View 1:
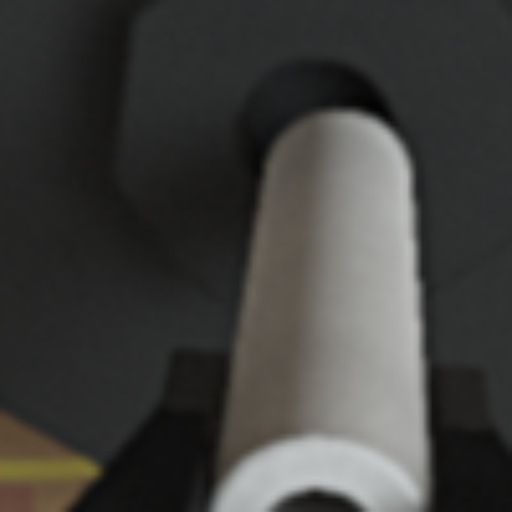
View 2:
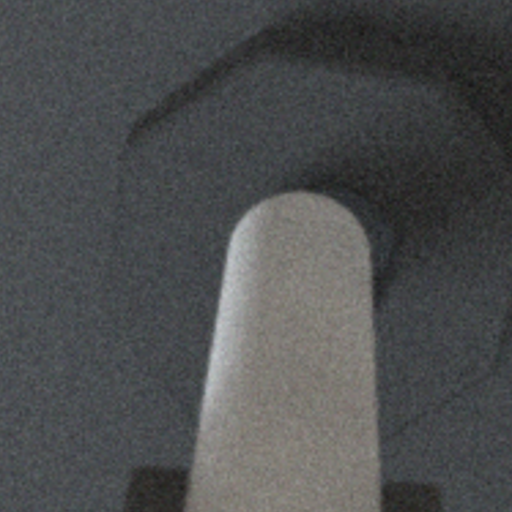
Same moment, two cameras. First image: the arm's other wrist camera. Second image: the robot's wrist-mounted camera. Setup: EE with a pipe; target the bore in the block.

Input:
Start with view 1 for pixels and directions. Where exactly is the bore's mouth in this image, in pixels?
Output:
(314, 135)
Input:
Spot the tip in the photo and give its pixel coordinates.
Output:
(337, 180)
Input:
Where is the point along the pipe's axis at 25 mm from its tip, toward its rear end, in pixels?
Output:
(333, 250)
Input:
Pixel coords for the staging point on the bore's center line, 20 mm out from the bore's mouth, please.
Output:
(309, 189)
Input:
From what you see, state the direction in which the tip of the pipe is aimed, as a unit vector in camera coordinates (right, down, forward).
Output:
[0.11, -0.32, 0.94]
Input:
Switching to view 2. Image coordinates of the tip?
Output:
(299, 258)
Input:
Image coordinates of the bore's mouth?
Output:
(323, 259)
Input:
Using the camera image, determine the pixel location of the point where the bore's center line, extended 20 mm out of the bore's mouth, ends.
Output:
(323, 312)
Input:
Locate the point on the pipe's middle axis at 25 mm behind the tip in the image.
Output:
(294, 335)
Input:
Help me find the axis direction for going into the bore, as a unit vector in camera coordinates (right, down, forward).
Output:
[0.11, -0.35, 0.93]
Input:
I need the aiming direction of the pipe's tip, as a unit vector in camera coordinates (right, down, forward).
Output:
[0.12, -0.38, 0.92]
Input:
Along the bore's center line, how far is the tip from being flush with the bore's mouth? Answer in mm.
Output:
8.5 mm
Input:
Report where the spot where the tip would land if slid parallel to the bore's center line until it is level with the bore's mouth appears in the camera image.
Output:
(300, 238)
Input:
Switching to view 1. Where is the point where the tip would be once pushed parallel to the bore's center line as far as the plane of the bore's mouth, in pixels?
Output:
(338, 157)
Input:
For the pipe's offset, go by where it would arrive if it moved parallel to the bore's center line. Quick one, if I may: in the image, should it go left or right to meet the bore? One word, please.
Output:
left
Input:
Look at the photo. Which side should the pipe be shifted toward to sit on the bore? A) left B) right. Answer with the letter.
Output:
A
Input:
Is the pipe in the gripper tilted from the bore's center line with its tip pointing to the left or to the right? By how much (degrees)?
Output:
0.1 degrees left
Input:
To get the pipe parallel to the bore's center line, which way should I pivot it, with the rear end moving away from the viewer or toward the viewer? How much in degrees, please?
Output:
1.8 degrees away
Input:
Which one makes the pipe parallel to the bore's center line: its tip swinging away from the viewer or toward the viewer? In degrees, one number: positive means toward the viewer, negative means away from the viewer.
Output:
1.8
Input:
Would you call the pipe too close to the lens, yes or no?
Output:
No
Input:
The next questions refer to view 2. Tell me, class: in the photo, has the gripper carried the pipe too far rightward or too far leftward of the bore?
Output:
It has carried it too far leftward.
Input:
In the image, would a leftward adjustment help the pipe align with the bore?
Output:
No
